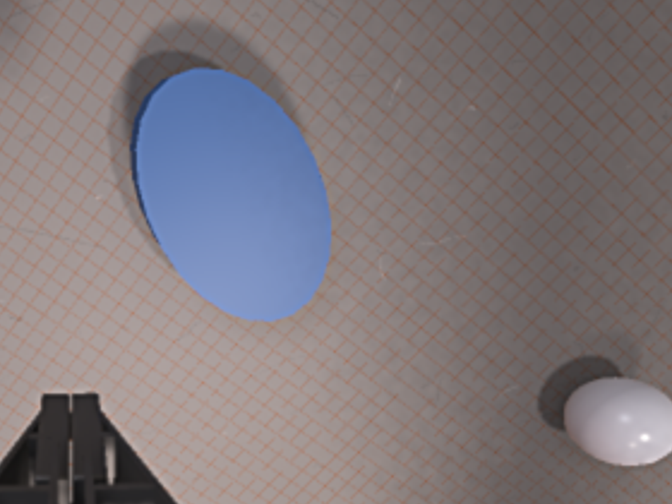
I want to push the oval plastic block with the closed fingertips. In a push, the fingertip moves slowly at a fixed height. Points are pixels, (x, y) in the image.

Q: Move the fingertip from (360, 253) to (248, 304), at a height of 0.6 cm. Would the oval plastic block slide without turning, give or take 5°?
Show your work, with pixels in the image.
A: In the image, it goes mostly left.
The center of mass is at (228, 199). Projected to the push's height, it's at (224, 197).
The push's line passes below the center of mass.
Pushing left, below the center of mass, turns it clockwise.
Answer: No.
